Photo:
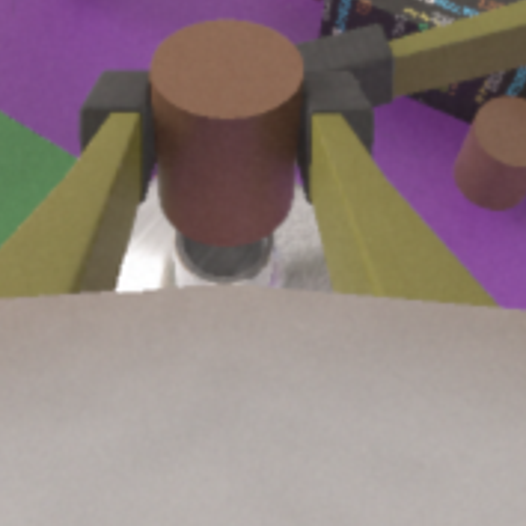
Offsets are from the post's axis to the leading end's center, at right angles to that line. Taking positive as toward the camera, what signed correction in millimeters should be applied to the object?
+3.4 mm

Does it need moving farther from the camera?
No.

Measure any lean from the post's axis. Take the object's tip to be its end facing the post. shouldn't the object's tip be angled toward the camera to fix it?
no
